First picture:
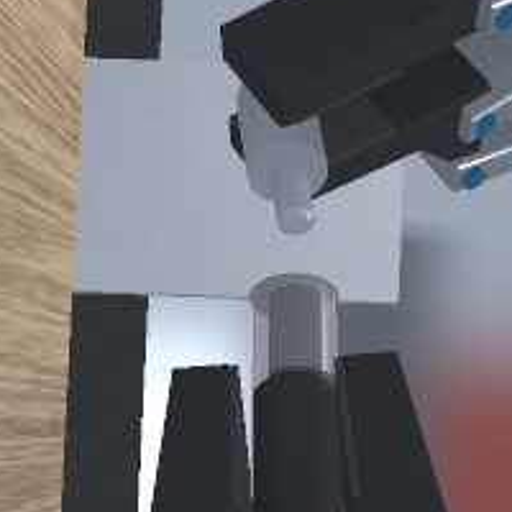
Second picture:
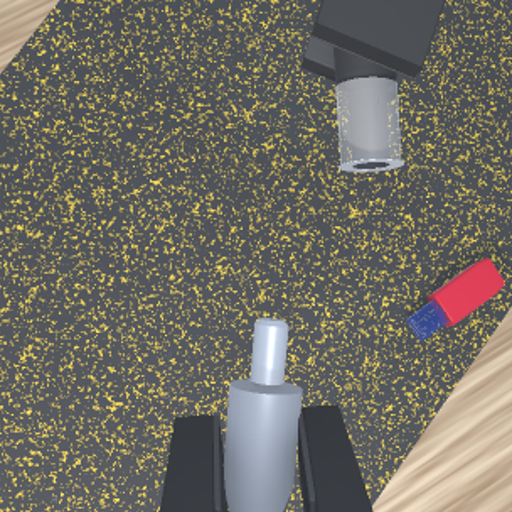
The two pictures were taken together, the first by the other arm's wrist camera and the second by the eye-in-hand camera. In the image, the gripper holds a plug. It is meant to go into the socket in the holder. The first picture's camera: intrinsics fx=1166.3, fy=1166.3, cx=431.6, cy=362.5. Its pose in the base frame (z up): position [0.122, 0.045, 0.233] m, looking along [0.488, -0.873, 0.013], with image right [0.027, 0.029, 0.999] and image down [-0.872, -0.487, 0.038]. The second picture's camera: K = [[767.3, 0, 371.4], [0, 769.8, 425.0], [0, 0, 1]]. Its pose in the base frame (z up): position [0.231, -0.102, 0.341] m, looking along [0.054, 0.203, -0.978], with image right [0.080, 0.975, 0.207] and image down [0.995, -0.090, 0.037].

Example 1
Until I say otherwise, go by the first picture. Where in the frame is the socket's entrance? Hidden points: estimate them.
x=294, y=297

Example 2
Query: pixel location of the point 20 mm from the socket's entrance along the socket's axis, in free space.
x=292, y=165

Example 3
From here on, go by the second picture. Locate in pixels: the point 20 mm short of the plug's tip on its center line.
x=261, y=439

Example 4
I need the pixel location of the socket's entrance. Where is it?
x=371, y=165

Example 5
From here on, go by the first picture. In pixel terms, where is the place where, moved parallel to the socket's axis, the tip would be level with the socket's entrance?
x=299, y=369

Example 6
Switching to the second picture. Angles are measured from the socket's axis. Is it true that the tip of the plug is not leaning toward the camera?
No

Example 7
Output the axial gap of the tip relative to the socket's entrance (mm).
23.4

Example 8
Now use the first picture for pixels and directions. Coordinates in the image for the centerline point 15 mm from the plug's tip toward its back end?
x=284, y=155

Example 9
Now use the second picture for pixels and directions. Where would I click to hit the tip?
x=272, y=319

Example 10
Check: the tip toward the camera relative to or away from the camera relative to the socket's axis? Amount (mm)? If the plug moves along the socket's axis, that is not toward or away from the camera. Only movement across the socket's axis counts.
2.2 mm toward

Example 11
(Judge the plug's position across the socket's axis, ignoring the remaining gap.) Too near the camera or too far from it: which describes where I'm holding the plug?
Too near the camera.

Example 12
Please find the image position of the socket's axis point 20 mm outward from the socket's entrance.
x=378, y=292

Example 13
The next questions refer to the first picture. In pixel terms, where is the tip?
x=297, y=225

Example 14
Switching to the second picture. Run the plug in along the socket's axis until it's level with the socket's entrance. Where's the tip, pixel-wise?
x=260, y=168

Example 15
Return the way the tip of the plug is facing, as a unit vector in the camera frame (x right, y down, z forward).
[0.12, -0.97, -0.23]

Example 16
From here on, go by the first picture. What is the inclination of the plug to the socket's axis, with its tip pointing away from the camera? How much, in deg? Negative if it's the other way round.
-9

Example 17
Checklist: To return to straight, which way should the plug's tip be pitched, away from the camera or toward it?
The tip should be pitched 9° away from the camera.
